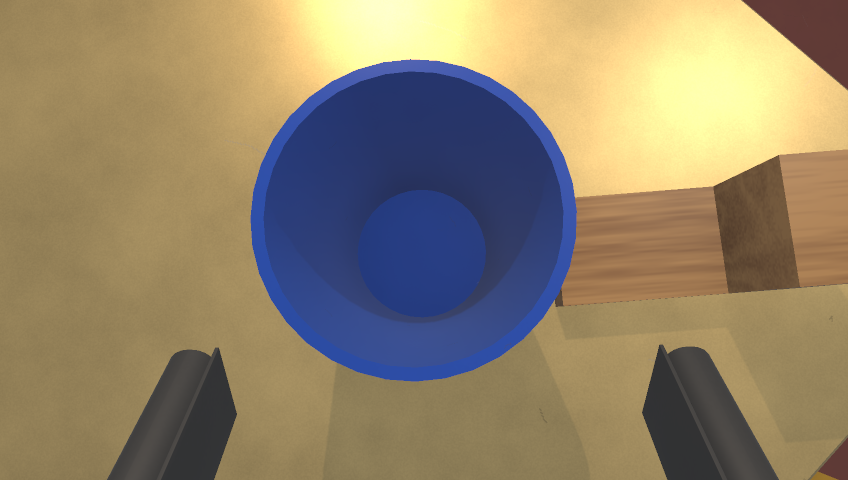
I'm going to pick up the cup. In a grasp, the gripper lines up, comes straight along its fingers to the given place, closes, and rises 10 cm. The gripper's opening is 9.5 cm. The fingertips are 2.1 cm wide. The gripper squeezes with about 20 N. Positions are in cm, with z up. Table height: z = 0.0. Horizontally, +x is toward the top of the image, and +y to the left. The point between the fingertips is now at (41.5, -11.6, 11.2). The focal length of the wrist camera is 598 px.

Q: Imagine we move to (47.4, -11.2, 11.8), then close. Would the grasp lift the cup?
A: No

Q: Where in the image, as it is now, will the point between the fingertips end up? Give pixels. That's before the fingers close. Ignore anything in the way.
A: (418, 122)

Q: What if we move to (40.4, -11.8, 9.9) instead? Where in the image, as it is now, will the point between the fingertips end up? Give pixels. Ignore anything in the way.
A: (443, 424)

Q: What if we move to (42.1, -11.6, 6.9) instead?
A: (437, 348)
